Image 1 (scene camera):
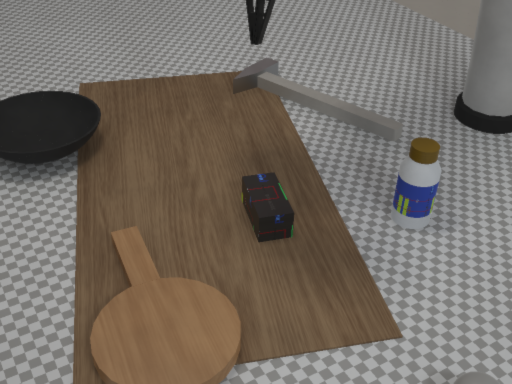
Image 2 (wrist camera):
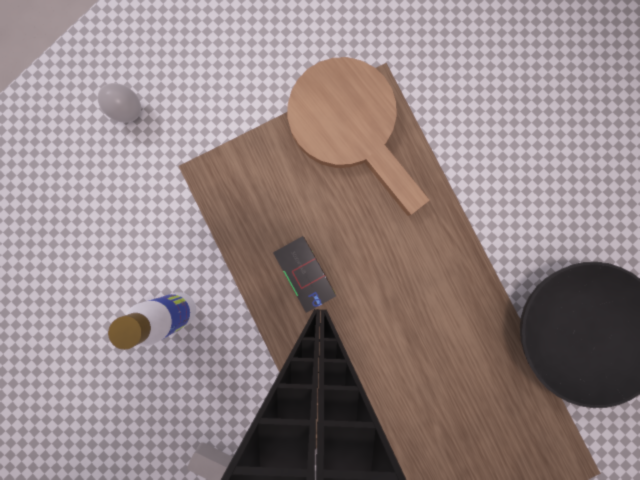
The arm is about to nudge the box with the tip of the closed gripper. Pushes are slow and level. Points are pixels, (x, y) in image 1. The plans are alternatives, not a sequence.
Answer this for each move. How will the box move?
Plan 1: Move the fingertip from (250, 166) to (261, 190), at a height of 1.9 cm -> It slides along with almost no turn.
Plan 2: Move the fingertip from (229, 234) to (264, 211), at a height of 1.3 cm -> It slides, and turns counterclockwise by about 15° (seen from above).
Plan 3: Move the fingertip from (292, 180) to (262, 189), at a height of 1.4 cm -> It slides, and turns counterclockwise by about 20° (seen from above).
